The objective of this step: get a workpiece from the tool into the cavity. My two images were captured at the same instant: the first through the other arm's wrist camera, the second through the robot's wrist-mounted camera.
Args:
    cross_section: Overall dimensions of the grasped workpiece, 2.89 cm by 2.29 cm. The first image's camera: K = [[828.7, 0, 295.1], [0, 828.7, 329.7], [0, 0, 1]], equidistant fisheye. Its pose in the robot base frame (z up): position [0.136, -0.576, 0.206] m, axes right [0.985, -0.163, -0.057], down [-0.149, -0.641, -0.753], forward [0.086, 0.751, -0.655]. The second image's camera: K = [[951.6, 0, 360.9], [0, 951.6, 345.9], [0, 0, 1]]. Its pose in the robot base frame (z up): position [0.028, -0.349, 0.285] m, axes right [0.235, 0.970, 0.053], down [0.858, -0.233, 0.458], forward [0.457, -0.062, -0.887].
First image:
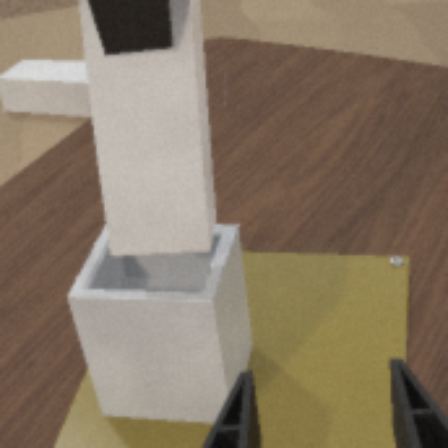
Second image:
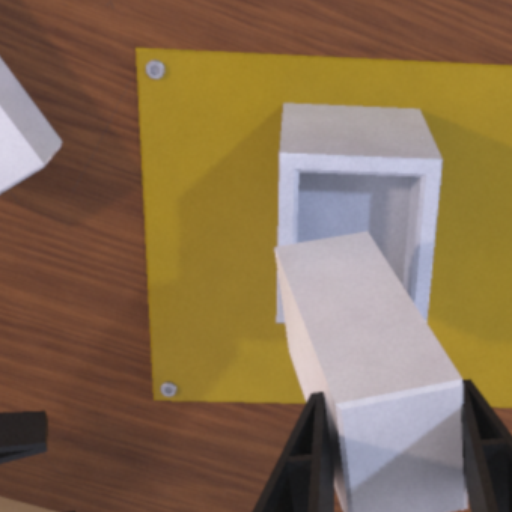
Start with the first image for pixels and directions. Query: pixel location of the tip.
x=165, y=238
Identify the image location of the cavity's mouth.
x=155, y=258
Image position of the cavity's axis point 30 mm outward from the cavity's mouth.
x=139, y=177
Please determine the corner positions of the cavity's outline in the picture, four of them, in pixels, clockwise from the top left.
x=115, y=230, x=220, y=232, x=200, y=290, x=86, y=286
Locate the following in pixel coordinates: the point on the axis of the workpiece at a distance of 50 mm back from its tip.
x=148, y=75
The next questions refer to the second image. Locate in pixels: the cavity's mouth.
x=356, y=244
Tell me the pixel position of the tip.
x=327, y=291
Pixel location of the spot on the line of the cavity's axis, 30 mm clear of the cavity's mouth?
x=362, y=292
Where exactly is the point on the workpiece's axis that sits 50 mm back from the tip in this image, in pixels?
x=373, y=392
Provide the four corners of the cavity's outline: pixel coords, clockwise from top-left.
x=298, y=173, x=421, y=178, x=409, y=310, x=295, y=307
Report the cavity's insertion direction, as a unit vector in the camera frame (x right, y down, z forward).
[-0.05, -0.46, 0.89]
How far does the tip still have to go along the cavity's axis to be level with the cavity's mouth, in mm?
13 mm
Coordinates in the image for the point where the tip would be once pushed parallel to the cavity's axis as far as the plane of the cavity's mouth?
x=325, y=270
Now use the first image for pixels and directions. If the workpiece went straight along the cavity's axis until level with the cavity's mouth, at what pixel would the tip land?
x=172, y=273
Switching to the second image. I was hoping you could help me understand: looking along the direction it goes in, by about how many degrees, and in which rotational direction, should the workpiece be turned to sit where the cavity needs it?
8° clockwise
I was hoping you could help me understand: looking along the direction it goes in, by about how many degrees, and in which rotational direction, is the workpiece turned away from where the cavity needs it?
8° counterclockwise
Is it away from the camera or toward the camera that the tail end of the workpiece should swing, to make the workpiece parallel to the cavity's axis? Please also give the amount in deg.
toward, 1 deg
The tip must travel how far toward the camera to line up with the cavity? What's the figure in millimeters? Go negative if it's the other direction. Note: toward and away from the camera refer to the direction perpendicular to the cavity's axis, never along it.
+6
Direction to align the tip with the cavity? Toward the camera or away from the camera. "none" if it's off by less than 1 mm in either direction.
toward
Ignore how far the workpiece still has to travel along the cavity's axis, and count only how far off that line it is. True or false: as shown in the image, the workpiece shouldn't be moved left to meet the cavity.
True
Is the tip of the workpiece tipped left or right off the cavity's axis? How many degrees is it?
left, 10 deg
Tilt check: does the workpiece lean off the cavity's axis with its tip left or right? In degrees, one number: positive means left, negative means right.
+10
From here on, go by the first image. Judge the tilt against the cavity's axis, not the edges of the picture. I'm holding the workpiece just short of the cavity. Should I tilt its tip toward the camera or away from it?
Away from the camera.
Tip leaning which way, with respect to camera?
Toward the camera.
